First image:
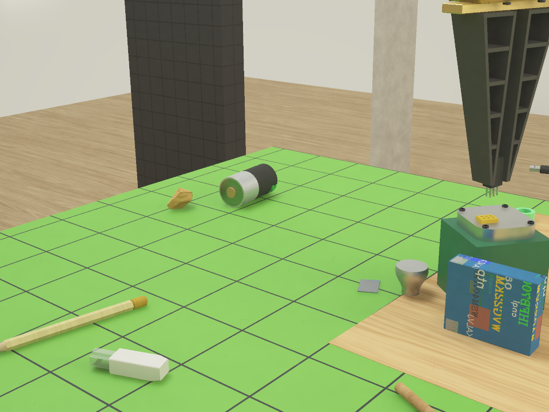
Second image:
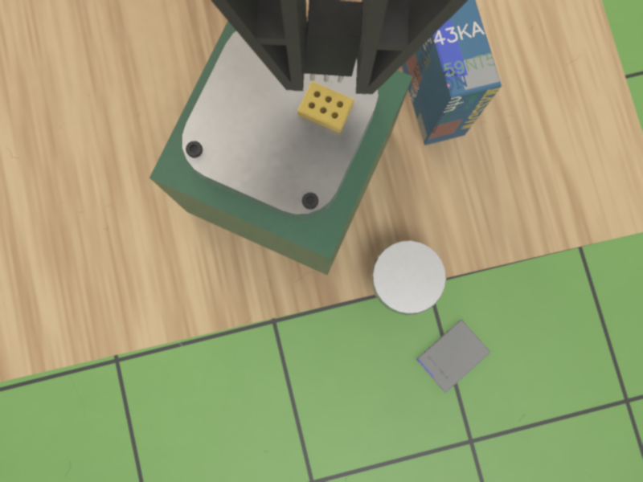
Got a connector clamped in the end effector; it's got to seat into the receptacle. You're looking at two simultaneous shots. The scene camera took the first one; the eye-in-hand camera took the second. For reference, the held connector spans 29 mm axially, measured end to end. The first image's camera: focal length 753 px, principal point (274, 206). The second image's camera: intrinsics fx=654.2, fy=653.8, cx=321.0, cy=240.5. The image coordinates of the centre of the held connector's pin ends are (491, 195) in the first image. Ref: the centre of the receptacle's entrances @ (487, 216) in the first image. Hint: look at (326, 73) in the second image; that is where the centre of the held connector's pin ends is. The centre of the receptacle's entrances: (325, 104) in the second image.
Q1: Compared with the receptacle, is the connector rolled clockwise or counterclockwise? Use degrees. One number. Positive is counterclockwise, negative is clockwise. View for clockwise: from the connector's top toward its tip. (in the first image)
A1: 22
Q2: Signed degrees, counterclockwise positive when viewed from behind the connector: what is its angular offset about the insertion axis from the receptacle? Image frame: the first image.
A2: +22
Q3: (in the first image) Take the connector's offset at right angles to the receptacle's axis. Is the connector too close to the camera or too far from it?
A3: Too close
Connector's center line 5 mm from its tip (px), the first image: (492, 189)
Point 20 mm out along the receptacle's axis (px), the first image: (489, 190)
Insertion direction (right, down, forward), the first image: [0.01, 0.95, 0.32]
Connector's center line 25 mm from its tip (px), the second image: (334, 25)
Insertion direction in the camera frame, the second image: [-0.01, 0.14, 0.99]
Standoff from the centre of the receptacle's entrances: 17 mm
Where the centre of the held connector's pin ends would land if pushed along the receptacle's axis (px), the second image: (325, 96)
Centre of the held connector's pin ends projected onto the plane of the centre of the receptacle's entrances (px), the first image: (489, 217)
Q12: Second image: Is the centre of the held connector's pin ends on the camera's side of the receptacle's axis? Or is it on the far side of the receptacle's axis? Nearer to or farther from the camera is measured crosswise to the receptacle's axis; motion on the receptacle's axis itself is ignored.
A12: Far side
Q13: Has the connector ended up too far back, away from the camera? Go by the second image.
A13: Yes
